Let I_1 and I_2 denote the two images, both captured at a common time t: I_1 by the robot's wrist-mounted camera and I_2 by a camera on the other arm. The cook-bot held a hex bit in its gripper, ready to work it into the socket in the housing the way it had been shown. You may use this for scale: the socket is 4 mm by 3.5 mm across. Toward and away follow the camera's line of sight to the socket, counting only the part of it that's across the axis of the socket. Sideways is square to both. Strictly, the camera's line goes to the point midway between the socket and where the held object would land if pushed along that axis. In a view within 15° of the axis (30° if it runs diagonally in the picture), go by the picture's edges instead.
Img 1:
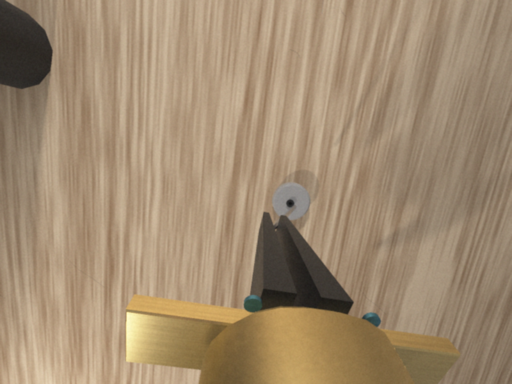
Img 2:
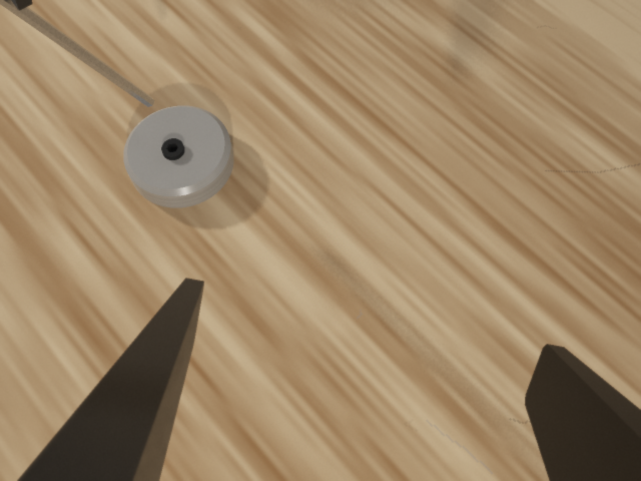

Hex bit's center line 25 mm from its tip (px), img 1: x=289, y=212
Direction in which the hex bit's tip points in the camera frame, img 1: [0.34, -0.12, 0.93]
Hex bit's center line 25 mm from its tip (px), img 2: x=105, y=70
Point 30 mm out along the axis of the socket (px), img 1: x=296, y=211
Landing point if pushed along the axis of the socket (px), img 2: x=166, y=143
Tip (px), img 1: x=294, y=206
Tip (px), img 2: x=150, y=102
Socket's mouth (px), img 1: x=290, y=203
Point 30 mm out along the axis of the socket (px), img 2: x=151, y=95

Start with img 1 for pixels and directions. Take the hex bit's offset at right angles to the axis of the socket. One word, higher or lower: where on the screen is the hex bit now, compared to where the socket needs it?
higher

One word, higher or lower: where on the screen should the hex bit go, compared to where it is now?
lower
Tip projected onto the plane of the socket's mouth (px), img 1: x=290, y=200
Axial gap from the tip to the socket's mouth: 24 mm
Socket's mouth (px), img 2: x=172, y=147

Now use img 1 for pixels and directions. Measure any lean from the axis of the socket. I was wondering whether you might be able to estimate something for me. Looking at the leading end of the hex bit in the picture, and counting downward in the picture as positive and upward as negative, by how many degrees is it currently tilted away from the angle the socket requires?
+3.5°
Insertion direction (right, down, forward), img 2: [0.04, 0.44, 0.90]

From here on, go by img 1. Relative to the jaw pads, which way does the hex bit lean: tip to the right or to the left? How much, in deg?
23.5 degrees right

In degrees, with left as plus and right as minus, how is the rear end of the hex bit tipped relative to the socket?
+21.0°

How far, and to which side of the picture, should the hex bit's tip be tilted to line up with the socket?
21.0° to the left
